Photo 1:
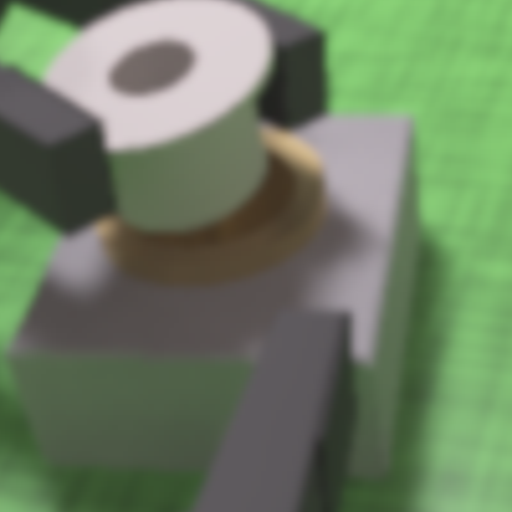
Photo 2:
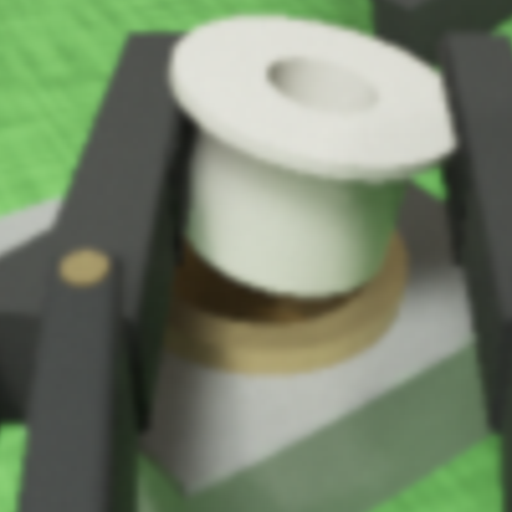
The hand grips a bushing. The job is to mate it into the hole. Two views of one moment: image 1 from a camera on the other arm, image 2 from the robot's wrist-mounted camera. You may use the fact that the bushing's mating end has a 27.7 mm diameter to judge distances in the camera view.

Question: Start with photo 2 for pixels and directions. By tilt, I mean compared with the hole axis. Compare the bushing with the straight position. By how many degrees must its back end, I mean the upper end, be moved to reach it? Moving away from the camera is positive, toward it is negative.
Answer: -2.9°

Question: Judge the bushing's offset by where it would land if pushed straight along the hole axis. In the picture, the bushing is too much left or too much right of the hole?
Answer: Too much right

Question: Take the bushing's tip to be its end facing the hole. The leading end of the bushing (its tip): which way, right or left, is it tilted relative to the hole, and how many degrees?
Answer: Left, 8.1°
